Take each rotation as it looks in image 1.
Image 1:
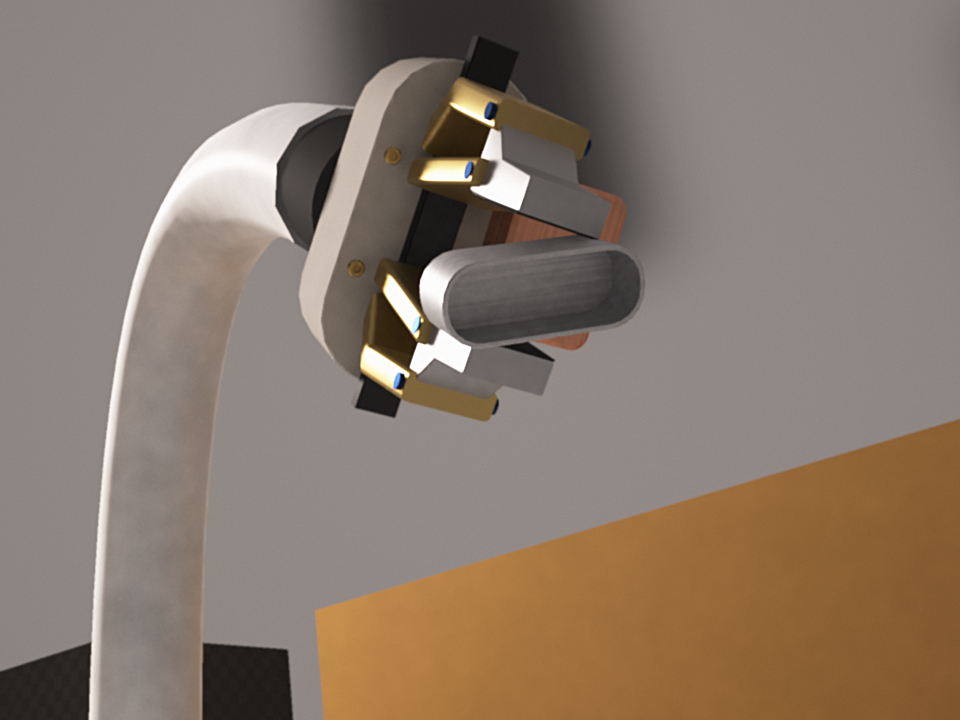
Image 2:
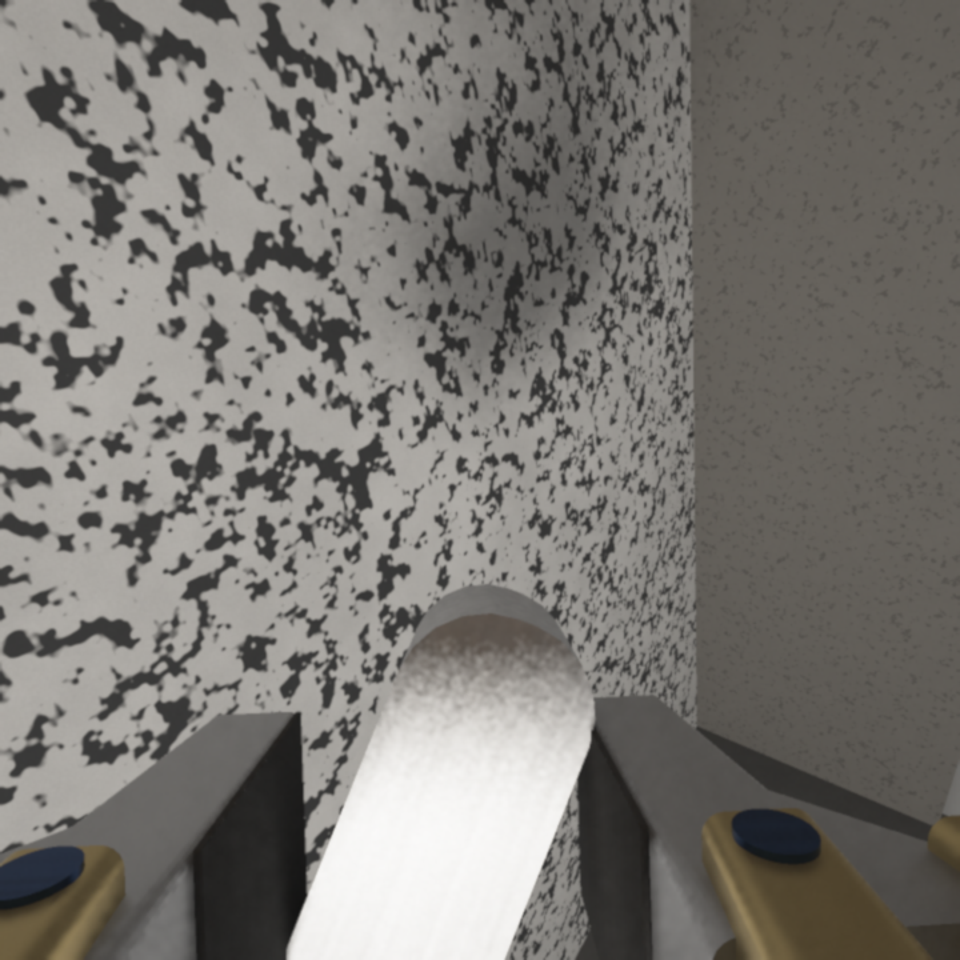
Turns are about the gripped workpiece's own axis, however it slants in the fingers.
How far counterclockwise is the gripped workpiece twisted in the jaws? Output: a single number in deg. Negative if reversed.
24
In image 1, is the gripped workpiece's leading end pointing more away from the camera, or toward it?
toward
